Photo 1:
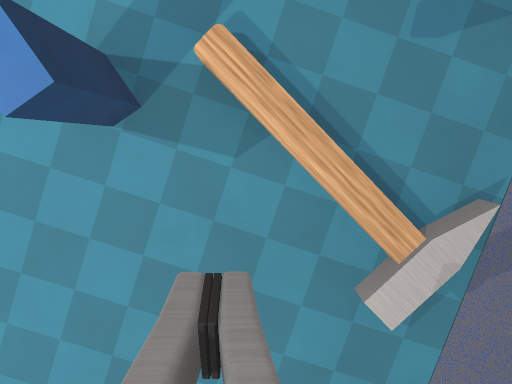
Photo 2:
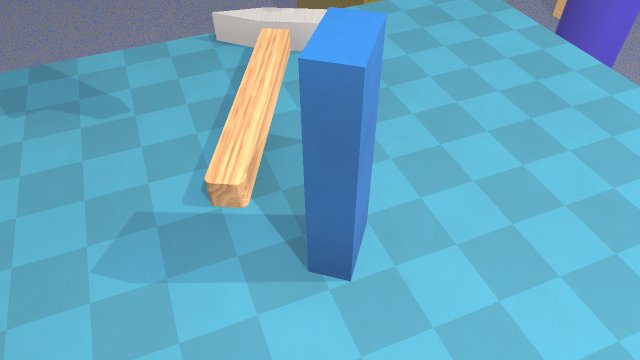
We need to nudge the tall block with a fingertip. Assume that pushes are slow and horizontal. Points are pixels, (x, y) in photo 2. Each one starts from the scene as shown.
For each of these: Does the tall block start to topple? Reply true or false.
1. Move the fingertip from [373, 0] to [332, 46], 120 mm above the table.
true
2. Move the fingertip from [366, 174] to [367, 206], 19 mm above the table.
false
